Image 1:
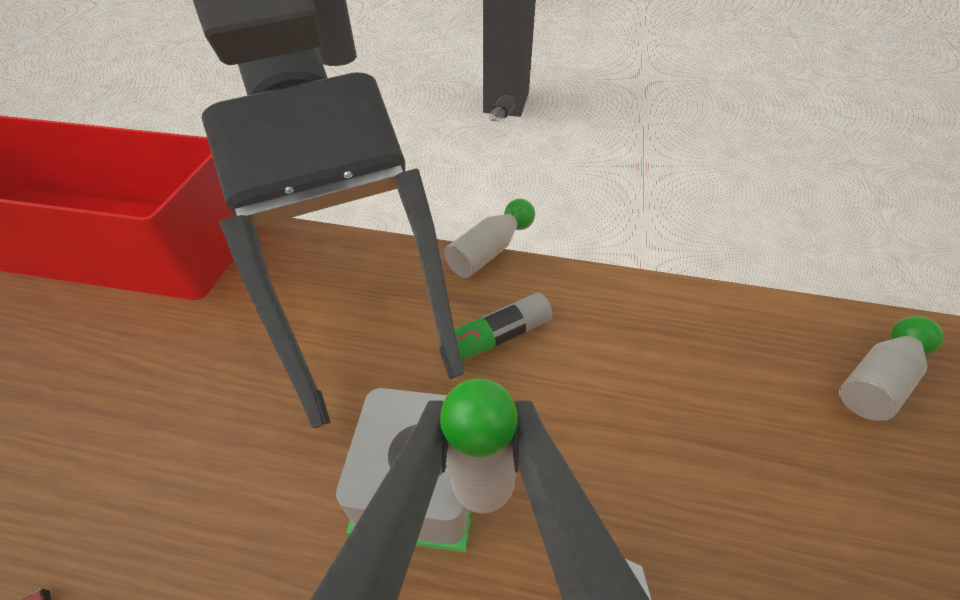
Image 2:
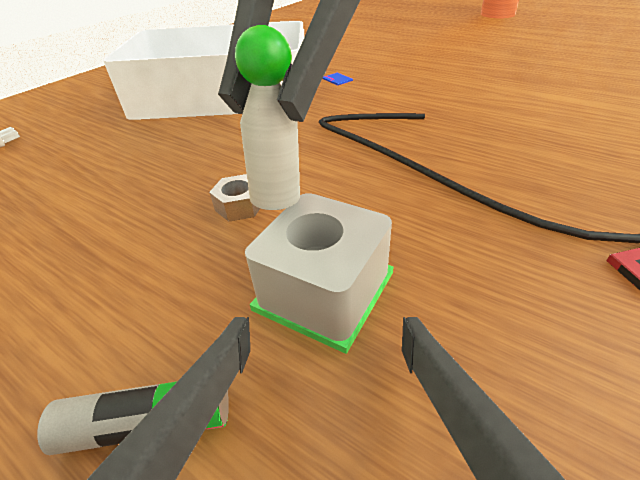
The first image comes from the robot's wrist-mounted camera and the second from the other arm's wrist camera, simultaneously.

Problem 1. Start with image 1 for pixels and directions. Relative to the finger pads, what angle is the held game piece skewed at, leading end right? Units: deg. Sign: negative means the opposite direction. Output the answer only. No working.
+1

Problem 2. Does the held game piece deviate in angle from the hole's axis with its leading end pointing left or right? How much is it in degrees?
2° right

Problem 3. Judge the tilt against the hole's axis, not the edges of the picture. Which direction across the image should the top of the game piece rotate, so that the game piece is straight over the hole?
Right

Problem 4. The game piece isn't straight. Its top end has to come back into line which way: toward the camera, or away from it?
away

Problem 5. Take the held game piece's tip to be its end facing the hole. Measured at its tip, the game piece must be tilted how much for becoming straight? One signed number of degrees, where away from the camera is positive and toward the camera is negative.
-5°

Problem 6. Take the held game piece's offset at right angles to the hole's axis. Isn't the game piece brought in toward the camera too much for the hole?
Yes

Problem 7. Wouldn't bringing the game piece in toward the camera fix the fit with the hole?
No
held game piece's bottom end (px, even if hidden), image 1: (483, 480)
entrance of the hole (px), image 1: (419, 452)
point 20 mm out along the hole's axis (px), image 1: (415, 433)
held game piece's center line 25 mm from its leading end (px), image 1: (481, 462)
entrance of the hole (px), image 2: (314, 230)
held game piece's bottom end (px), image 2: (275, 197)
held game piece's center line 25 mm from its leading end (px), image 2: (271, 155)
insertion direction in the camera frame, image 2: [0.04, 0.75, 0.66]
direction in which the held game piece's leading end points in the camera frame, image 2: [-0.01, 0.80, 0.60]
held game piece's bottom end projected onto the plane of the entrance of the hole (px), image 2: (276, 203)
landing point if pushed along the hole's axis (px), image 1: (483, 484)

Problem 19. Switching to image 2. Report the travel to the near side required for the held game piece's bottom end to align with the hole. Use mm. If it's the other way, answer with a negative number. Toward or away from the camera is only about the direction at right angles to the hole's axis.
+27

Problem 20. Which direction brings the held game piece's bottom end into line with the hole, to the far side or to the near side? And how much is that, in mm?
27 mm to the near side

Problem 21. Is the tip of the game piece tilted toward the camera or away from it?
toward
